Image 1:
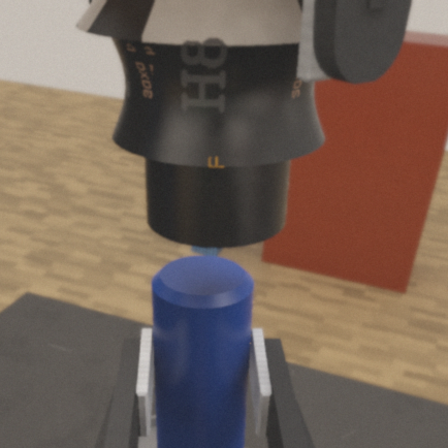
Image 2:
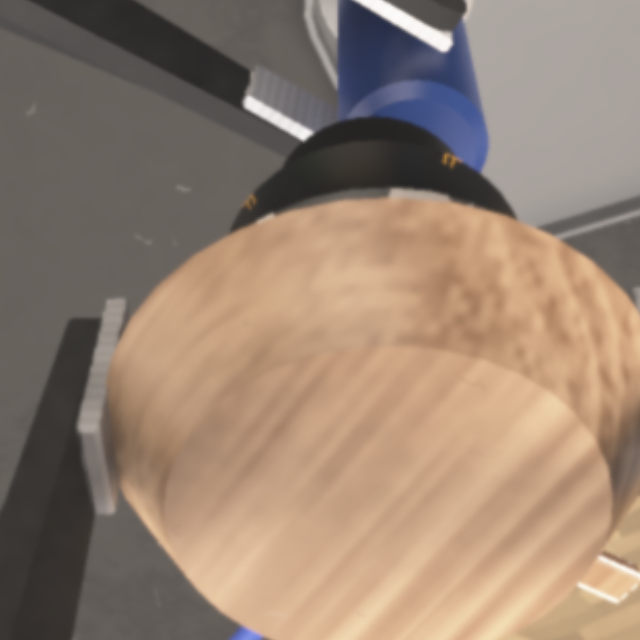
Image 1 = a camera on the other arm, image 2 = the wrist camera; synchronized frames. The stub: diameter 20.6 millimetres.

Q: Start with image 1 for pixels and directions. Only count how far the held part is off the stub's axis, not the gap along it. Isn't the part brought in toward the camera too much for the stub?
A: Yes
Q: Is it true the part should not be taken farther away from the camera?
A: No
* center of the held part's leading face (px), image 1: (215, 219)
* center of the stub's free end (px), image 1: (202, 274)
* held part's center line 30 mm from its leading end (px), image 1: (219, 38)
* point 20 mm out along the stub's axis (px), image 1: (203, 176)
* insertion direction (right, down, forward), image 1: [0.00, 0.86, 0.51]
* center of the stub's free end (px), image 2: (414, 154)
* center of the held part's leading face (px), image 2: (371, 201)
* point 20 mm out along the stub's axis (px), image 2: (423, 235)
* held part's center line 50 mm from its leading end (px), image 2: (385, 487)
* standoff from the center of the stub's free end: 14.2 mm
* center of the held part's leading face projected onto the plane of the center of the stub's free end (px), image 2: (368, 145)
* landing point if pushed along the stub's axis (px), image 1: (214, 288)
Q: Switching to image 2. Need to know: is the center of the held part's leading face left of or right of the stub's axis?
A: left
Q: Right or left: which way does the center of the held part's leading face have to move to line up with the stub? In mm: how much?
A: right, 6.1 mm
